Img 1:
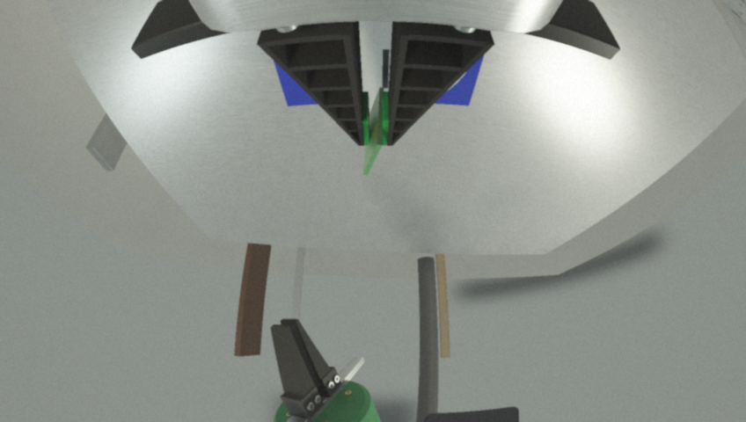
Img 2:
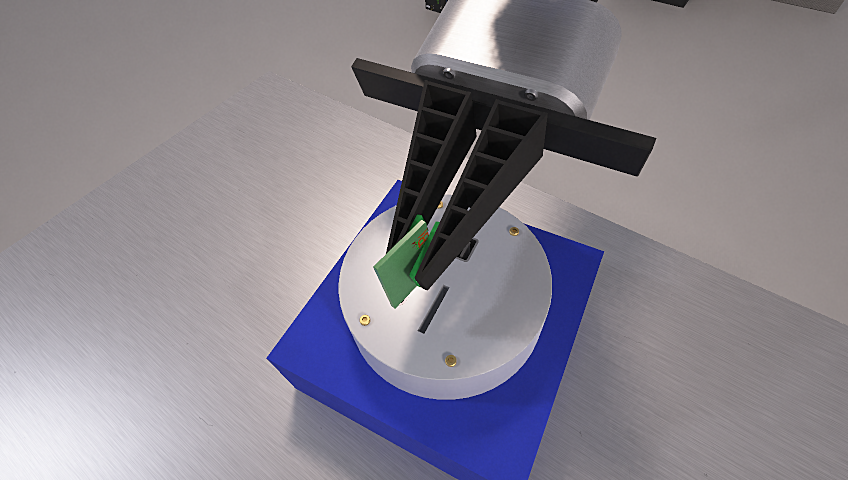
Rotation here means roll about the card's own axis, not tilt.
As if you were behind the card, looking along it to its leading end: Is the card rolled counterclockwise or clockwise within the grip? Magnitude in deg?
15° clockwise

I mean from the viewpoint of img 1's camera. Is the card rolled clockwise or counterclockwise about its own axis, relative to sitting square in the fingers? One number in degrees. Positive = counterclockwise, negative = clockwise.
-15

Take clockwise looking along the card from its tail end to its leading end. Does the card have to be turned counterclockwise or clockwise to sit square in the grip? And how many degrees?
15° counterclockwise
